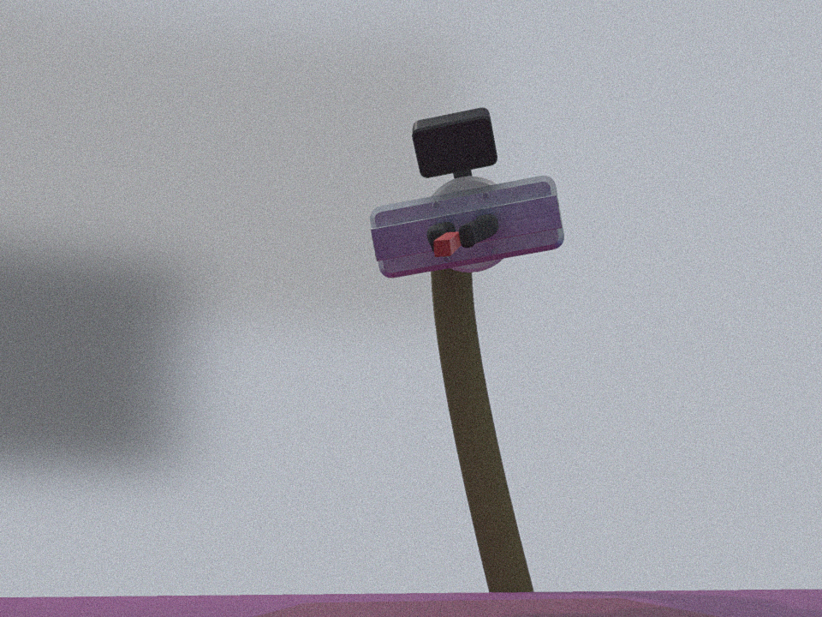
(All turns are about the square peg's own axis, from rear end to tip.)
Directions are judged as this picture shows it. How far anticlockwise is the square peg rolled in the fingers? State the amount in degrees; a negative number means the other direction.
-7
